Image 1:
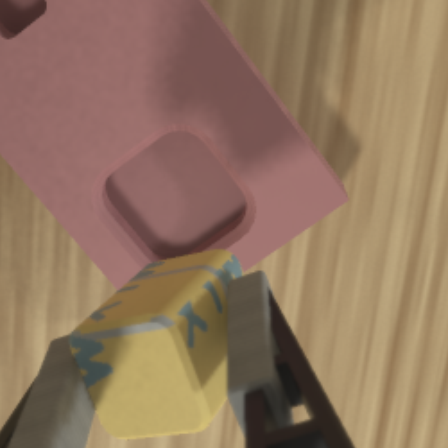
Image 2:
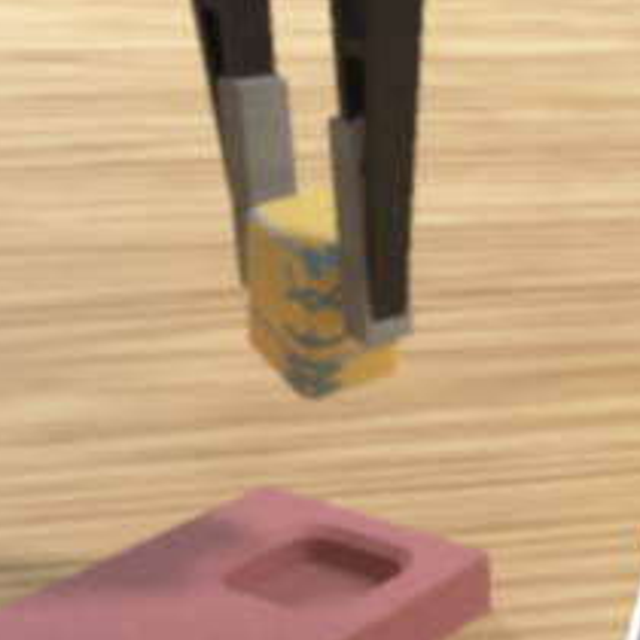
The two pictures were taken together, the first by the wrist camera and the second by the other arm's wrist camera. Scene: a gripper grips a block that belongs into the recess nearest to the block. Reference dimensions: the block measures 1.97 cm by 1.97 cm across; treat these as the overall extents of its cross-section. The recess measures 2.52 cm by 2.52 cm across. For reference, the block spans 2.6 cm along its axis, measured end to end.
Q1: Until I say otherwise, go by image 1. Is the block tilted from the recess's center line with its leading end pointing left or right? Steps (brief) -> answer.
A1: Leading end at [204, 305]
20 mm back along its center line: [153, 361]
If it were straight, that would be at [200, 362]
The difference has a component of 46.7 px left
At about 6.54 px/mm, that's 46.7 / 6.54 = 7.1 mm
Its tail end leans asin(7.1 / 20) = 21° that way, so its leading end points right
Answer: Right
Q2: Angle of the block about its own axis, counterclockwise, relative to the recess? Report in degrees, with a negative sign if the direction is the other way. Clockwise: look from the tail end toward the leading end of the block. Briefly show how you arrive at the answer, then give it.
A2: Across its leading end, its midline runs from [187, 258] to [221, 350]
Matched to the recess, that would run from [175, 263] to [233, 346]
So it's rolled about 17° clockwise
Answer: -17
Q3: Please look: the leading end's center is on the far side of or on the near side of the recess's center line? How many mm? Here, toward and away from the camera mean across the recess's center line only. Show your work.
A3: Image 1: leading end at [204, 305], recess at [173, 204]
Image 2: leading end at [324, 355], recess at [312, 564]
Let g be the gap along the axis, d the offset away from image 1's camera, and s the offset to the right in image 1
s ≈ 8.2 mm
In image 1 it looks 16.2 mm out along the axis: 0.34 g + 0.94 d - 0.06 s = 16.2
In image 2 it looks 34.9 mm out along the axis: 0.9 g + 0.02 d + 0.44 s = 34.9
Solving: g = 34.7 mm, d = 5.2 mm
Answer: Far side, 5.2 mm
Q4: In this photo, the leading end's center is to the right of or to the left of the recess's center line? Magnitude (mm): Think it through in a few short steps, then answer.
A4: Leading end at [204, 305], recess at [173, 204]
Gap along the axis ≈ 34.7 mm
Pushed straight in, it lands at [209, 232]
Its miss has a component of 39.4 px right
Scale that way ≈ 4.78 px/mm
Offset = 39.4 / 4.78 = 8.2 mm
Answer: Right, 8.2 mm
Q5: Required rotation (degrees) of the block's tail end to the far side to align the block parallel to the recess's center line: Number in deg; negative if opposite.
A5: -5
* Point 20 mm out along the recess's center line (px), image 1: [167, 239]
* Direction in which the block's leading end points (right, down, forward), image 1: [0.37, -0.32, 0.87]
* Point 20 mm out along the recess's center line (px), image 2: [302, 457]
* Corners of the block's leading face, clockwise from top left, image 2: [247, 338], [339, 309], [399, 371], [307, 403]
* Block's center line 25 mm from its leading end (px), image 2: [329, 232]
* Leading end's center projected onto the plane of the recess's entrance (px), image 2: [340, 542]
